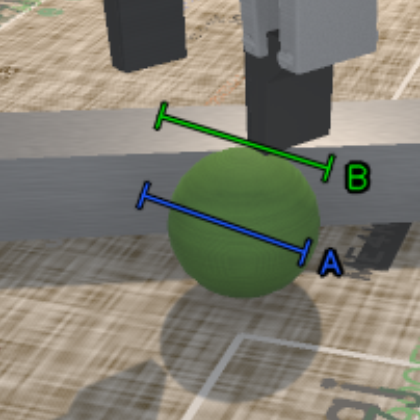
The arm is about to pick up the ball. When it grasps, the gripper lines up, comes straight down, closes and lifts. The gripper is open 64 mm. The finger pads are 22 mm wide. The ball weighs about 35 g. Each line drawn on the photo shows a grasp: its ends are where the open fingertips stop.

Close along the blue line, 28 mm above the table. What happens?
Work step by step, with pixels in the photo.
Open fingertips: (143, 195) and (304, 252)
Way in: clear.
The fingers overlap it by 20 mm from their tips.
Width at the pads: 46 mm
Once gripped, the pads press on it about 10° from head-on.
Weight: about 35 g
Center of mass: (244, 222), 9 mm horizontally from the middle of where it's gripped
The pads can hold that.
Answer: It's held firmly, and lifts cleanly.
